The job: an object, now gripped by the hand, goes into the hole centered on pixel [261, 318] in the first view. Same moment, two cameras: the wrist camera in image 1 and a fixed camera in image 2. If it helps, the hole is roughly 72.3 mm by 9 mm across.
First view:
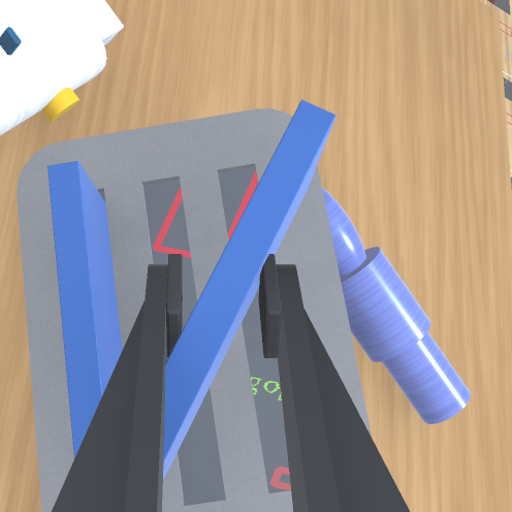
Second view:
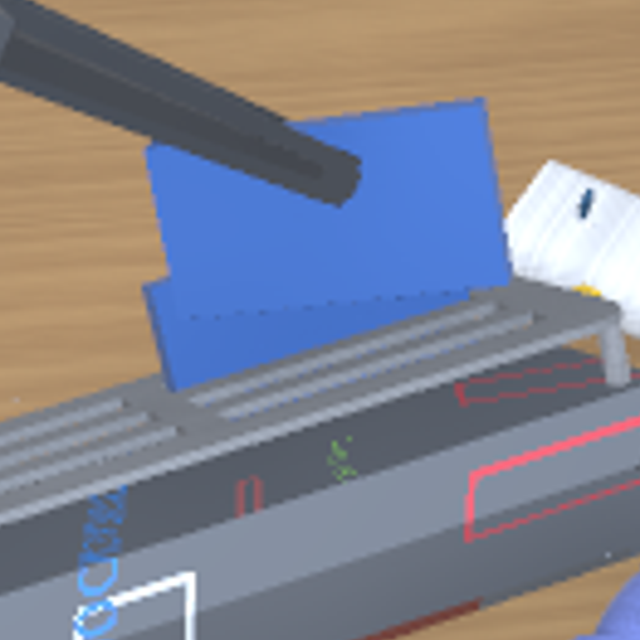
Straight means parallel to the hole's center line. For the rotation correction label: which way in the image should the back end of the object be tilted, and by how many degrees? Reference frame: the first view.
Left, 5°

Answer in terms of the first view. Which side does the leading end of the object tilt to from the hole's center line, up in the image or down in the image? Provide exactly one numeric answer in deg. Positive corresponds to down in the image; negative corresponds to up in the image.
1

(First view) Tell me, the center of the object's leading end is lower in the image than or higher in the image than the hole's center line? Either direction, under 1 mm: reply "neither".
Lower

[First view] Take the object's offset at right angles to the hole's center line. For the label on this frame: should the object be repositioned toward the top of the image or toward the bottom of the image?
Top

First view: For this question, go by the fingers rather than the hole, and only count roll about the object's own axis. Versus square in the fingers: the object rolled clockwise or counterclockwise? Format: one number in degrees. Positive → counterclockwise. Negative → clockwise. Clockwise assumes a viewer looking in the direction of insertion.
-27

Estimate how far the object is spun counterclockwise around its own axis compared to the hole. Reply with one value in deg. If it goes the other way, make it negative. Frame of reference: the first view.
-35

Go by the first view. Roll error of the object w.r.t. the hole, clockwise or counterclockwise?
Clockwise
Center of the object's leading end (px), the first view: (222, 325)
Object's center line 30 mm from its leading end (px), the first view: (227, 294)
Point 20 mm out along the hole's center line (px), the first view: (260, 302)
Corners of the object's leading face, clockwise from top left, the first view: (280, 175), (308, 188), (156, 494), (126, 478)
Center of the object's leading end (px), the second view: (343, 298)
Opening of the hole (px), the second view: (384, 365)
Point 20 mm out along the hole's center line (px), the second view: (363, 272)
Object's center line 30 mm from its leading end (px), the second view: (318, 161)
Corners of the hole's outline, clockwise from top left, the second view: (215, 412), (531, 312), (550, 317), (230, 419)
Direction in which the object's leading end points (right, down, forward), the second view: [0.21, 0.93, 0.32]
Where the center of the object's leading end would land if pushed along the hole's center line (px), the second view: (358, 362)
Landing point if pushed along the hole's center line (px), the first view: (225, 334)
